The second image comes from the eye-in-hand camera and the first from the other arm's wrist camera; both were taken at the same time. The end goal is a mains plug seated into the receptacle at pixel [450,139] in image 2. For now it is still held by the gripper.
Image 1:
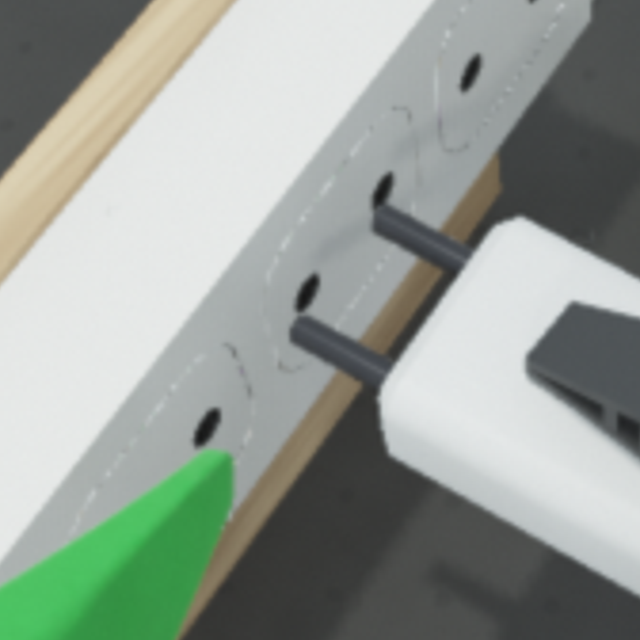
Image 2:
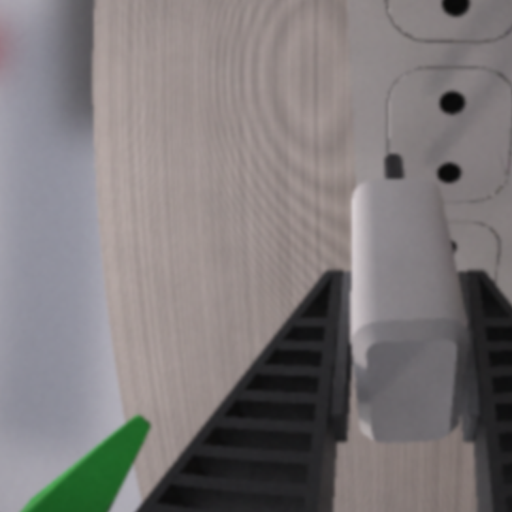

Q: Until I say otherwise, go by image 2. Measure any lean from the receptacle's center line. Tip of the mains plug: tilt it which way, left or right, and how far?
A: 3.7° to the right
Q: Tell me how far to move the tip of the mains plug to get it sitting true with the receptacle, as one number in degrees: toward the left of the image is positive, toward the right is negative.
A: -3.7°
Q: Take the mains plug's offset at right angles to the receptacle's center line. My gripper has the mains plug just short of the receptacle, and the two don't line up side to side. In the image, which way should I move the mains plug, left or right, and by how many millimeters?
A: Right, 14 mm
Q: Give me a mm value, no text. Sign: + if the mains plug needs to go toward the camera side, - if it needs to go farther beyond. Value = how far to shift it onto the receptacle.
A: 10
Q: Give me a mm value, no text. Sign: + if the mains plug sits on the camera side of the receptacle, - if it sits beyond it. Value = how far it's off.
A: -10
